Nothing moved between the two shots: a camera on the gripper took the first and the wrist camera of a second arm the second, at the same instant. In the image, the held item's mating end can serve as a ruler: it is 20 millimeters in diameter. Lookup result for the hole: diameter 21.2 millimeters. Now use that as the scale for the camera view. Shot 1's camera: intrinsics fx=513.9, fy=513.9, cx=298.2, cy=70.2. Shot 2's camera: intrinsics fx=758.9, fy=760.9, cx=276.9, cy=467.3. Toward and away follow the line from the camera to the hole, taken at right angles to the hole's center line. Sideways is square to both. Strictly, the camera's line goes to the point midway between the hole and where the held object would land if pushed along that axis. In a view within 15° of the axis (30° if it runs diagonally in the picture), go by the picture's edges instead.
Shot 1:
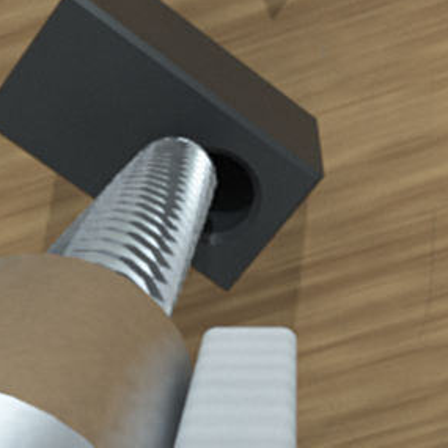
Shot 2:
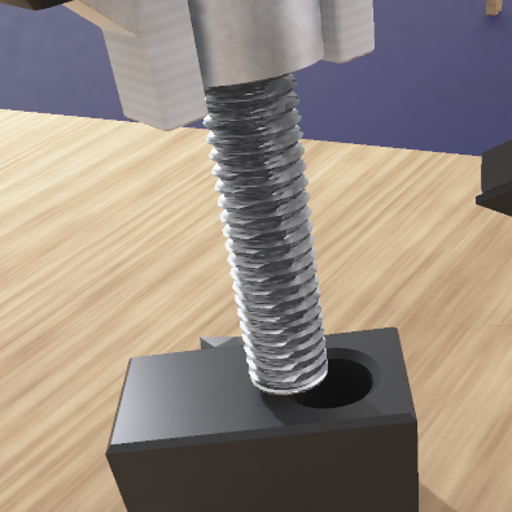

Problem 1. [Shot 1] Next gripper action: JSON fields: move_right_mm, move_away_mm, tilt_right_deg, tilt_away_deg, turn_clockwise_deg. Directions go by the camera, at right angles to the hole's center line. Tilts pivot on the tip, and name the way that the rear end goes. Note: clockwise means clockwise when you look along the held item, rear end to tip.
{"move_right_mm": 9.7, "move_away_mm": 1.7, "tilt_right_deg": -1, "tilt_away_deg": 4, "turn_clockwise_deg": 0}
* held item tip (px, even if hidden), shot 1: (174, 176)
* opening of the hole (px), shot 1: (209, 196)
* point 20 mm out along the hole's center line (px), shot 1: (193, 238)
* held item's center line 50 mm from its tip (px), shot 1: (105, 292)
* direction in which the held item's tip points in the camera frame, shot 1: [-0.05, -0.12, 0.99]
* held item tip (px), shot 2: (289, 375)
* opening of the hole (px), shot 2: (329, 376)
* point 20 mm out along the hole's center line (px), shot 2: (322, 306)
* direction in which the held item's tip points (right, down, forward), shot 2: [0.14, 0.78, 0.61]
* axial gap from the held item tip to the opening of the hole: 1.9 mm
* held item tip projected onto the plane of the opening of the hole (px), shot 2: (290, 381)
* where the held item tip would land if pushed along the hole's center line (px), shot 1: (176, 173)
